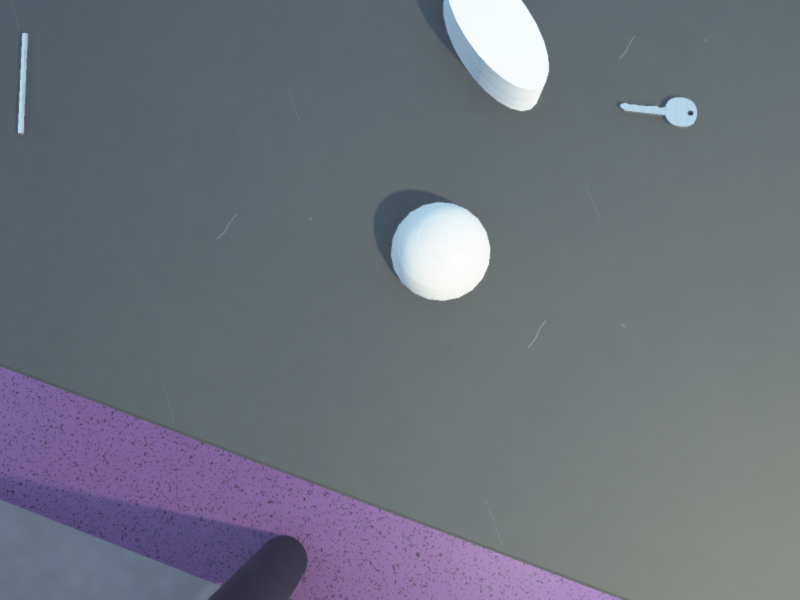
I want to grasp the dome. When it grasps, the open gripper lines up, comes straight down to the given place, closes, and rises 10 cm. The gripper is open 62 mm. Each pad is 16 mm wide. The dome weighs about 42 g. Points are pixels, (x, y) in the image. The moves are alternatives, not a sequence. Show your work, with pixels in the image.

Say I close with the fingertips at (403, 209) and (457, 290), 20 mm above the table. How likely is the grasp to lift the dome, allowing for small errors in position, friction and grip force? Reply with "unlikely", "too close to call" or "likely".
Way in: clear.
The fingers overlap it by 12 mm from their tips.
They meet a corner or a slope.
That's too steep for friction to hold.
Answer: unlikely

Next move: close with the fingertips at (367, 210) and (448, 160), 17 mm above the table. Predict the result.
Way in: clear.
Between the pads: nothing. They close 10 mm to the side of it.
Answer: The fingers miss it, and close on air.
